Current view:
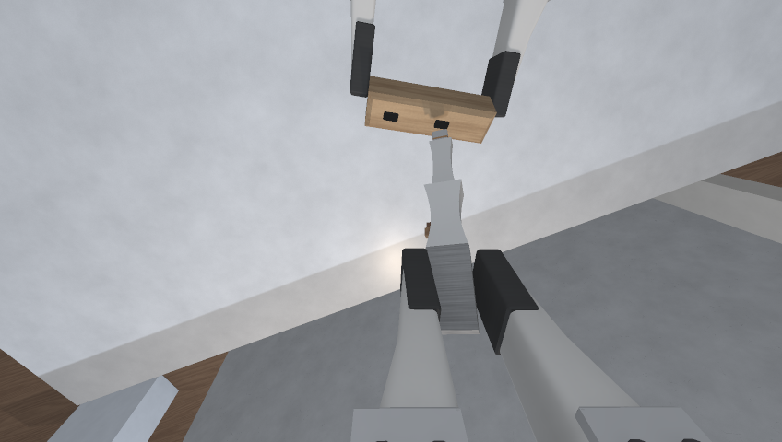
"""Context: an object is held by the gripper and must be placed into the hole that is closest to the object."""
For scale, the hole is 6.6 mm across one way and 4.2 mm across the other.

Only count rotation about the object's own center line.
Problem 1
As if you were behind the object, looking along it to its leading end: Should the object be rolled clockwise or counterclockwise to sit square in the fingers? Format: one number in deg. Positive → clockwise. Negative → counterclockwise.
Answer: 19
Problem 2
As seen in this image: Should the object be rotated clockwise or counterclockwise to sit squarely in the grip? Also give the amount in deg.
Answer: clockwise, 19°
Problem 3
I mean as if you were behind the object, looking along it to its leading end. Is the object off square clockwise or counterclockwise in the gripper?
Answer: counterclockwise
